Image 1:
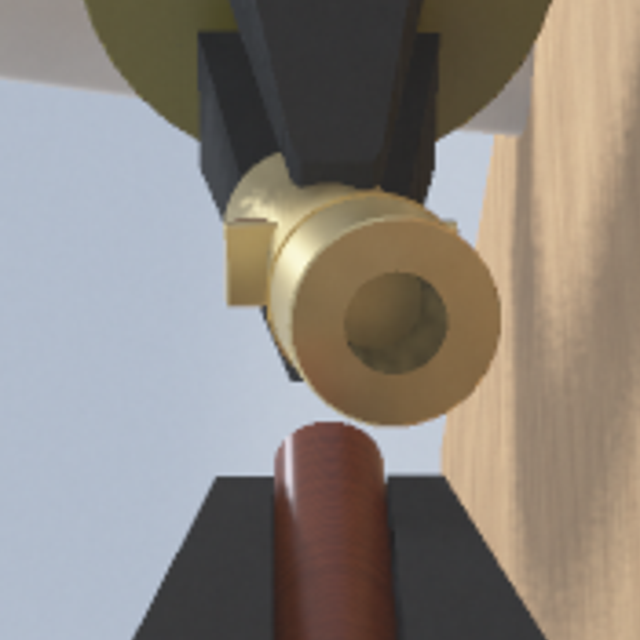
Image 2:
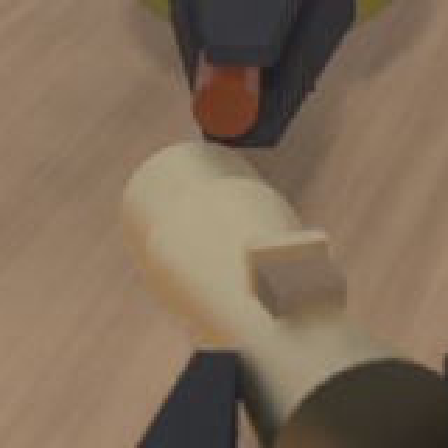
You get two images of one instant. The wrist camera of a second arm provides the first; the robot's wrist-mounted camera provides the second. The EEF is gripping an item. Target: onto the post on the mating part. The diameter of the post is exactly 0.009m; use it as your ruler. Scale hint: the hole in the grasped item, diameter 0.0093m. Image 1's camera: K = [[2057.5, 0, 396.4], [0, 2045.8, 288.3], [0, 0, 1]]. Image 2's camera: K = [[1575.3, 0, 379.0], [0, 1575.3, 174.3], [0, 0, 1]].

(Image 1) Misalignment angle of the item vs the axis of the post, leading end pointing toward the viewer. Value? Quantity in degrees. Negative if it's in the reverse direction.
19.2
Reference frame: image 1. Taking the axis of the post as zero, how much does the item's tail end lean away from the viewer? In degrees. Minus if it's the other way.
19.2
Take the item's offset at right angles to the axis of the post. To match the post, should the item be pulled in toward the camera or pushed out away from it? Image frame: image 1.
Pushed out
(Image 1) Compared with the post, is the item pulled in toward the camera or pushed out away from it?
Pulled in
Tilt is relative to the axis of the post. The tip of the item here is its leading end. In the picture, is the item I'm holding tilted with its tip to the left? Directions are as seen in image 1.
No
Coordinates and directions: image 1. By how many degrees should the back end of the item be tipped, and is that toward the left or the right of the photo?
7.7°, toward the right.
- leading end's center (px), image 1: (396, 323)
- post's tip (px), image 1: (328, 467)
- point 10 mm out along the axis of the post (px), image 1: (326, 402)
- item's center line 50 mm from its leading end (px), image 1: (323, 246)
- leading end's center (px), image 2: (191, 210)
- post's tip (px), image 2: (224, 108)
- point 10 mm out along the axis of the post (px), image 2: (220, 140)
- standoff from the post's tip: 18 mm
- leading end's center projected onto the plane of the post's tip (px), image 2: (200, 149)
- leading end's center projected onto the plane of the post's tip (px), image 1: (407, 431)
